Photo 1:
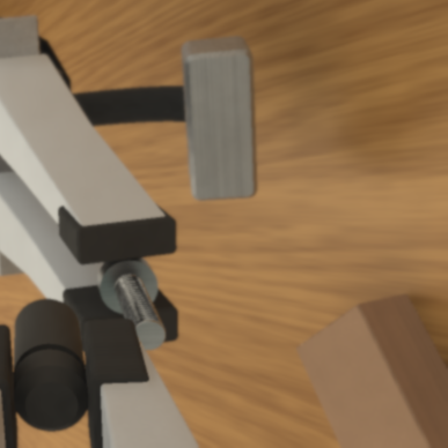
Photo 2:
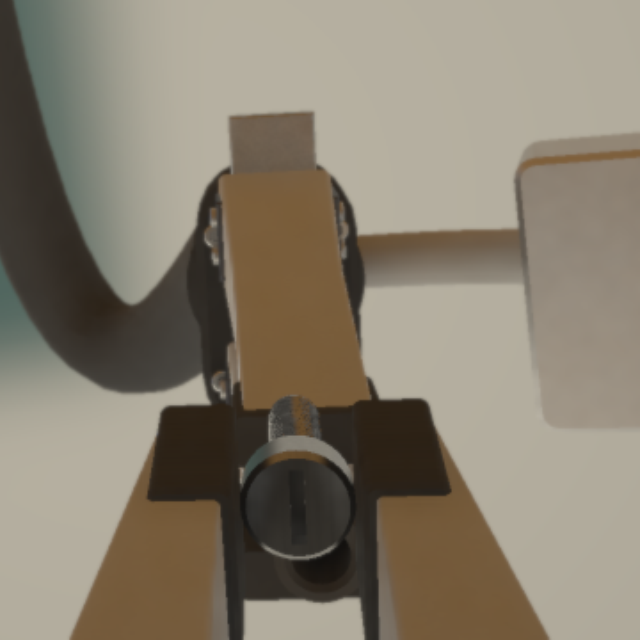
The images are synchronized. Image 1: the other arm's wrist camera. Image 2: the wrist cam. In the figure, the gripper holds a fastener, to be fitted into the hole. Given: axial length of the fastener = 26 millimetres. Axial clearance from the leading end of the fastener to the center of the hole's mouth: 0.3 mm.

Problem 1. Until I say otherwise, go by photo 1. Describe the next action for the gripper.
Swing the fastener's rear end 3° right, pivoting on its leading end. Shift the fastener 17.1 mm left and 4.6 mm to the near side. Then push it straight in.
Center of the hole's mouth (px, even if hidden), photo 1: (46, 328)
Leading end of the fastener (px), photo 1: (149, 335)
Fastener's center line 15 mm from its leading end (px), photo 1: (134, 300)
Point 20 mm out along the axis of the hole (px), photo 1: (43, 280)
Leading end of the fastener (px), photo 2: (293, 417)
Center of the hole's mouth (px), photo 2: (321, 558)
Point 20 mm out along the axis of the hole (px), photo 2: (334, 636)
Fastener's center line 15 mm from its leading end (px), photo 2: (296, 465)
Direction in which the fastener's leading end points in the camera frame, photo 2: [0.10, -0.18, 0.98]
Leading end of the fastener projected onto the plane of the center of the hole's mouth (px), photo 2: (293, 417)
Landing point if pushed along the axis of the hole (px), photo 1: (149, 336)

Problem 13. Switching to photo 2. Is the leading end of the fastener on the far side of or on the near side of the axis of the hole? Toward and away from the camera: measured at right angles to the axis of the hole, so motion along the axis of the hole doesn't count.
Near side

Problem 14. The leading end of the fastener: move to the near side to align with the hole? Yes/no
No
